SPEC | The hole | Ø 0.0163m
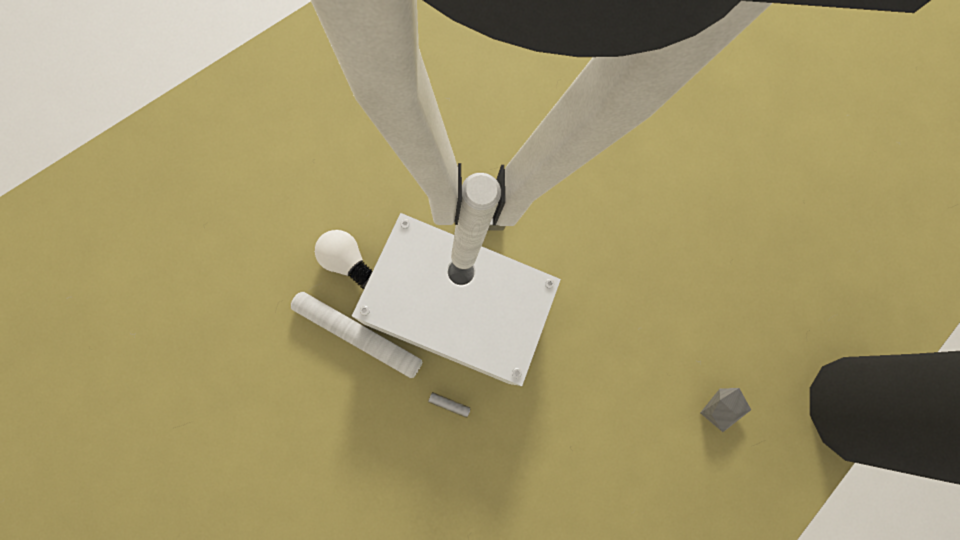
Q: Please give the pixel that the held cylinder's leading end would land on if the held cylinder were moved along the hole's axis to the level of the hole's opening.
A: (460, 270)
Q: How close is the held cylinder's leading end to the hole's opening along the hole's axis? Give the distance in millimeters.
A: Unclear when looking along the axis: roughly 9 to 37 mm. A side view would help.
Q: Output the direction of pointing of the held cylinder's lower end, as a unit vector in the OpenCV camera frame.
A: [-0.10, 0.22, 0.97]
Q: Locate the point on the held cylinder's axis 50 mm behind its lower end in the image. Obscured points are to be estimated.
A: (471, 228)
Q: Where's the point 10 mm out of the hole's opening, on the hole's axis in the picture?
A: (462, 268)
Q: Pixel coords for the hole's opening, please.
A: (461, 271)
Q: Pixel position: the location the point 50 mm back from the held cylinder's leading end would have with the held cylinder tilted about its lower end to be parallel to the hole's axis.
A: (471, 228)
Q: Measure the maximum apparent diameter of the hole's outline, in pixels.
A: 27 px
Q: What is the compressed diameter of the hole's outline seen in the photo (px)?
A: 26 px
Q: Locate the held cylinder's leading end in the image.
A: (463, 257)
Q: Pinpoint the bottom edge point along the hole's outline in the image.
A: (461, 285)
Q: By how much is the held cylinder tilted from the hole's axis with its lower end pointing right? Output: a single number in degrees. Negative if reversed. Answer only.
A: 0
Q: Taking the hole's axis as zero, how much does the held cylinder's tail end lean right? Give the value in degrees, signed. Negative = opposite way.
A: 0
